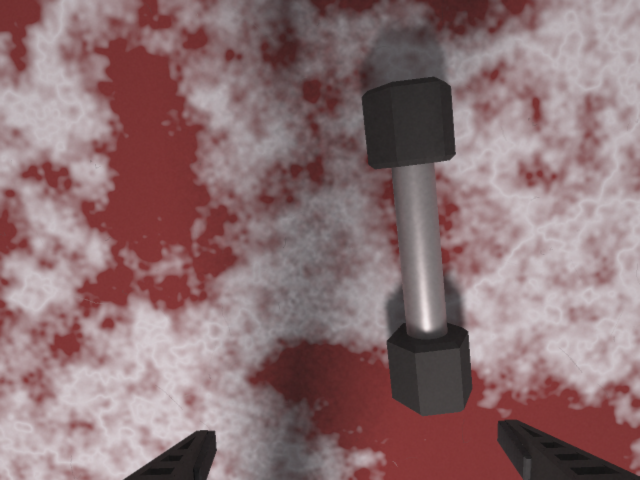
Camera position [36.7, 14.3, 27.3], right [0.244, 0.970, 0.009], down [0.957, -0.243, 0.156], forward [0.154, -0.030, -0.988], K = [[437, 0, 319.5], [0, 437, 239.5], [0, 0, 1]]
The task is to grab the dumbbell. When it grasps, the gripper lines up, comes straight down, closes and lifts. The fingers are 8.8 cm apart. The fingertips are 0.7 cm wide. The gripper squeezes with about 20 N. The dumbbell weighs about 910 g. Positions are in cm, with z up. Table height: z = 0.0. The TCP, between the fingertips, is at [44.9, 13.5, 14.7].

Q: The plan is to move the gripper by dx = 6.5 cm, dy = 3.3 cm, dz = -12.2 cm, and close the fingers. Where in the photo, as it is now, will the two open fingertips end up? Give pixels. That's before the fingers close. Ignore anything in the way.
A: [343, 401] and [487, 396]

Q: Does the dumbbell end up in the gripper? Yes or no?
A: No
